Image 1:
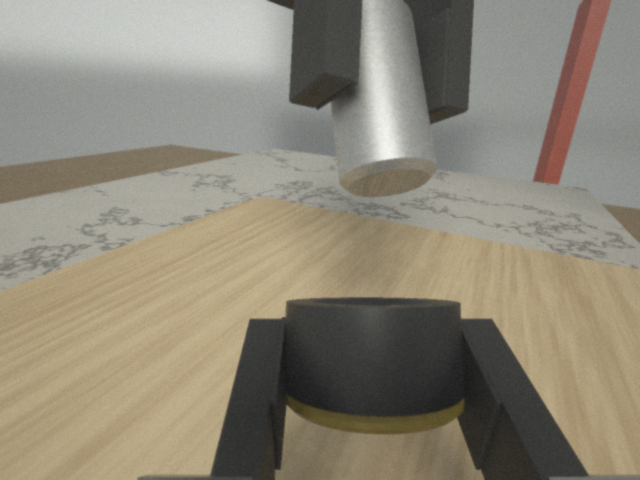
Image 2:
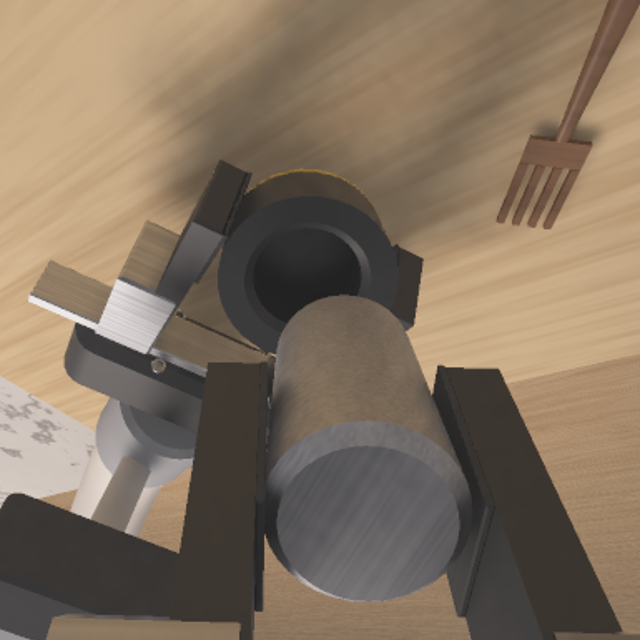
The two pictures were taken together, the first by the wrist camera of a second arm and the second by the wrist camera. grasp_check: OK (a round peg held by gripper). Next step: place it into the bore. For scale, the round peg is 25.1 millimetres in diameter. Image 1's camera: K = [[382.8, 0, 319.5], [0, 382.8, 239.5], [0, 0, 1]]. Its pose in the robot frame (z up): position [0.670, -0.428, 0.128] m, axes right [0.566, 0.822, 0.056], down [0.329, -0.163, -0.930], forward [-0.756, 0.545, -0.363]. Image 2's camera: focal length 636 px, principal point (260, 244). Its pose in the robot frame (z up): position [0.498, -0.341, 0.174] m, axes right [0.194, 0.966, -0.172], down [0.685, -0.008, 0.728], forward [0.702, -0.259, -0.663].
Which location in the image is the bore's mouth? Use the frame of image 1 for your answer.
(370, 301)

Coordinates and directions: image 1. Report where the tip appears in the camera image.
(388, 184)

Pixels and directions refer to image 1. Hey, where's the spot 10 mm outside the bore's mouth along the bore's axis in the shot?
(370, 260)

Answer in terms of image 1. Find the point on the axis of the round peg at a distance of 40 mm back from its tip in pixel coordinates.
(369, 48)

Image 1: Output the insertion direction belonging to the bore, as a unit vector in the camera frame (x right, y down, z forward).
[0.00, 0.99, -0.10]

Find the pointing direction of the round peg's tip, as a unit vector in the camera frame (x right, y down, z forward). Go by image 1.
[0.10, 0.98, -0.19]

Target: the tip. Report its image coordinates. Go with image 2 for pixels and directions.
(343, 354)

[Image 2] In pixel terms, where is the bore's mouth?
(307, 282)

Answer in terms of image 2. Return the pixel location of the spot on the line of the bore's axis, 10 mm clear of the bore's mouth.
(309, 301)

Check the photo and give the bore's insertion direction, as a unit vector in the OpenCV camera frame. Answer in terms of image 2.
[0.02, -0.37, 0.93]

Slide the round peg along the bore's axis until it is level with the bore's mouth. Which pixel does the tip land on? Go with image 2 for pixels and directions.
(330, 286)

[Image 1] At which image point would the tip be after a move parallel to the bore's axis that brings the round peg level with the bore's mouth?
(390, 300)

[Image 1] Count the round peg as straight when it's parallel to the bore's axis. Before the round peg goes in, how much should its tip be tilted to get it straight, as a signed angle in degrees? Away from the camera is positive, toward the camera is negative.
+4°

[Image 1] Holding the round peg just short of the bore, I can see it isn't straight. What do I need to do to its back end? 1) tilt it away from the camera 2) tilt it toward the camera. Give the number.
2

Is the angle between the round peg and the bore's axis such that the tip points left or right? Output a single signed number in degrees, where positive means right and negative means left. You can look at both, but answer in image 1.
6

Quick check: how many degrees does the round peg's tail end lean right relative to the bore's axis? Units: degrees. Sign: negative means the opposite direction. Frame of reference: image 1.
-6

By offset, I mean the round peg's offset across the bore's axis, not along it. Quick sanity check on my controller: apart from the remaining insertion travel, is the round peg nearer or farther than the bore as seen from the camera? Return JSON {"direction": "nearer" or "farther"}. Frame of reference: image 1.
{"direction": "farther"}

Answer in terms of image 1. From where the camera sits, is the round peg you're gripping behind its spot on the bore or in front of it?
Behind

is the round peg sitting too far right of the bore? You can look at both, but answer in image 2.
yes

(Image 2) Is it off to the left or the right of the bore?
right

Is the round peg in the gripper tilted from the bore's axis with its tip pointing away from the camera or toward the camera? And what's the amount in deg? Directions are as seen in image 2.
Away, 8°

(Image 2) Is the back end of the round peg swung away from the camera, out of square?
No
